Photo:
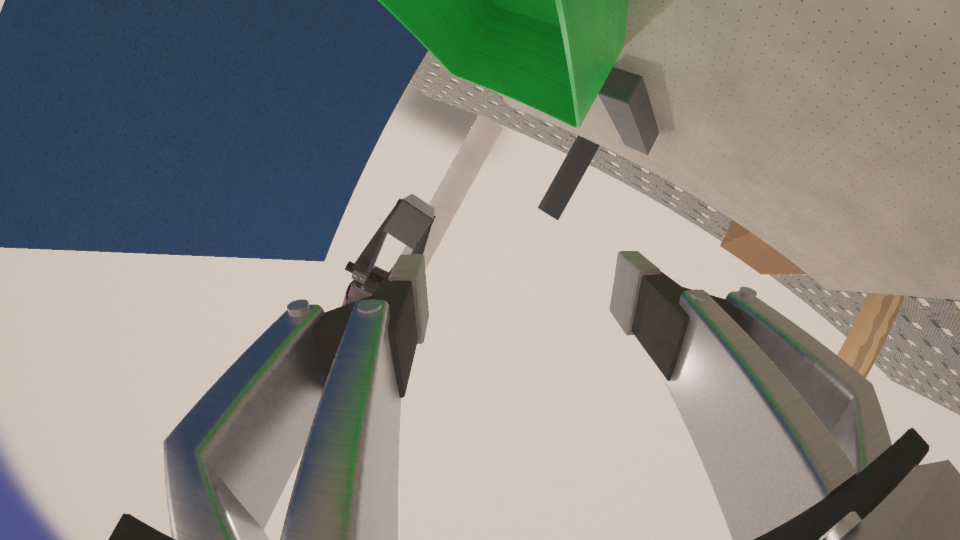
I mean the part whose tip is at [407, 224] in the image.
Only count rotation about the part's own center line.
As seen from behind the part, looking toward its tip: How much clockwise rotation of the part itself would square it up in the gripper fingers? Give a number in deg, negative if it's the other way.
+7
